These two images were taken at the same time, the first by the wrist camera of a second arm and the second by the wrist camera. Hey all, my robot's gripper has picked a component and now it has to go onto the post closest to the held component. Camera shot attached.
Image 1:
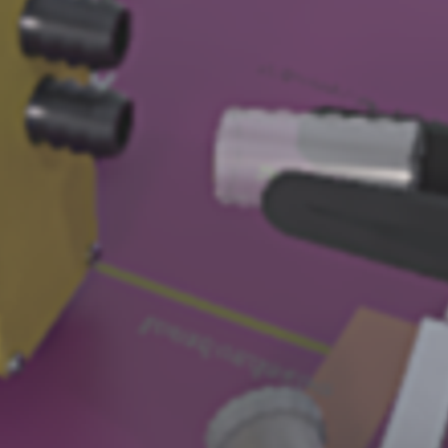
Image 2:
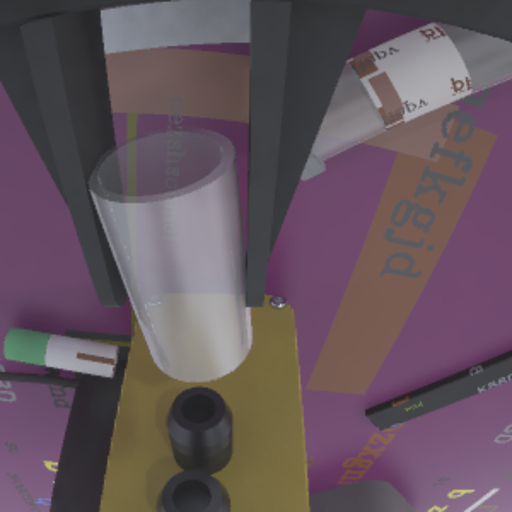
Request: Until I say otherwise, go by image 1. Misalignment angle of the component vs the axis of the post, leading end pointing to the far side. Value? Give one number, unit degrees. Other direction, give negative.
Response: -1
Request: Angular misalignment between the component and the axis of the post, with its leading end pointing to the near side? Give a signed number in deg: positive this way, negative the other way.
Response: 1
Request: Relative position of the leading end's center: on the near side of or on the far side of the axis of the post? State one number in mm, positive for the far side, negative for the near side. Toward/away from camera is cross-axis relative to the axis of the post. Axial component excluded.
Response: -1.8
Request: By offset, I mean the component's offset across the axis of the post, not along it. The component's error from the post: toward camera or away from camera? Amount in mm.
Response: Toward camera, 1.8 mm.
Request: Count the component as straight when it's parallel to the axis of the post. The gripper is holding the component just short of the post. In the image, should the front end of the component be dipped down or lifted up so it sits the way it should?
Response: up
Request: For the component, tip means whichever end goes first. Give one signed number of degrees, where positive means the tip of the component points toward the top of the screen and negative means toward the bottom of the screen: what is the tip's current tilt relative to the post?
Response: -7
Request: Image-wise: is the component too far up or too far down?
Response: Too far down
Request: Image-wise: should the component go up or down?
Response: Up
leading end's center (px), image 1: (226, 155)
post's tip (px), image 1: (123, 128)
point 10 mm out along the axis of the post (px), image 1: (166, 138)
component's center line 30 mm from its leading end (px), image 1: (368, 168)
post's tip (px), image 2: (198, 408)
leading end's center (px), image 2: (200, 339)
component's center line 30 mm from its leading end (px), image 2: (172, 215)
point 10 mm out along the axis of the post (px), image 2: (195, 382)
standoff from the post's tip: 24.4 mm
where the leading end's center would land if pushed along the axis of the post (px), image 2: (206, 410)
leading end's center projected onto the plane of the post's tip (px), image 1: (119, 131)
